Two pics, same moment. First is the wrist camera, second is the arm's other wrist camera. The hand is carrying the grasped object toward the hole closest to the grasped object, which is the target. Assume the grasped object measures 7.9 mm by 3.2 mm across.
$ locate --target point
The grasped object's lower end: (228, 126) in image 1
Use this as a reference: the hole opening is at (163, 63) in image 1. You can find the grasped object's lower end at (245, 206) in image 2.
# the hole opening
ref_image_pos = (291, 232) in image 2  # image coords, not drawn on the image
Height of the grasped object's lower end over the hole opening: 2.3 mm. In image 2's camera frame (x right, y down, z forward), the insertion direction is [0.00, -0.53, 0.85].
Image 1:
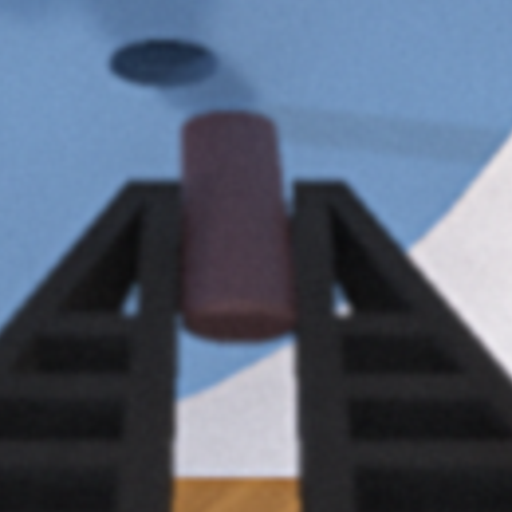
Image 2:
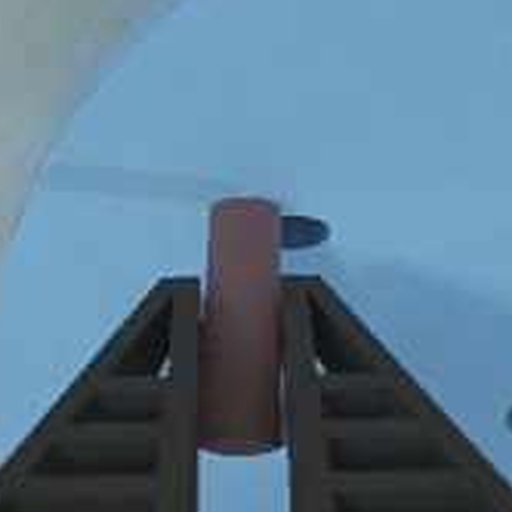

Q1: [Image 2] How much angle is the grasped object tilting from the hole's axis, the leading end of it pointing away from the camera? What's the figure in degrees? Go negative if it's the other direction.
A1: -8
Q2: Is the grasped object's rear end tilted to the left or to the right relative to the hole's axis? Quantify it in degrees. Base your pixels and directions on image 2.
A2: 2 deg left
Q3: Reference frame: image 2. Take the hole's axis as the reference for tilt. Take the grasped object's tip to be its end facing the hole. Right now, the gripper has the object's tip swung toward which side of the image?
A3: Right
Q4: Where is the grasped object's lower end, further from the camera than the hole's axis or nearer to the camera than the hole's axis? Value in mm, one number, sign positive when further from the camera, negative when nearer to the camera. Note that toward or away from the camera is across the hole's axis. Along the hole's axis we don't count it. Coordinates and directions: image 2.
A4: -4.8
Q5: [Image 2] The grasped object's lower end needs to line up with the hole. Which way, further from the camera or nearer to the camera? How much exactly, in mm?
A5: 4.8 mm further
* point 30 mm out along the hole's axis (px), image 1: (151, 251)
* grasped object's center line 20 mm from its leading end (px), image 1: (234, 217)
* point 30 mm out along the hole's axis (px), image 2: (303, 372)
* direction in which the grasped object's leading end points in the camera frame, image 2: [0.02, -0.64, 0.77]
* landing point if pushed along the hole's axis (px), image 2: (244, 197)
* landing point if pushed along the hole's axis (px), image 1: (228, 113)
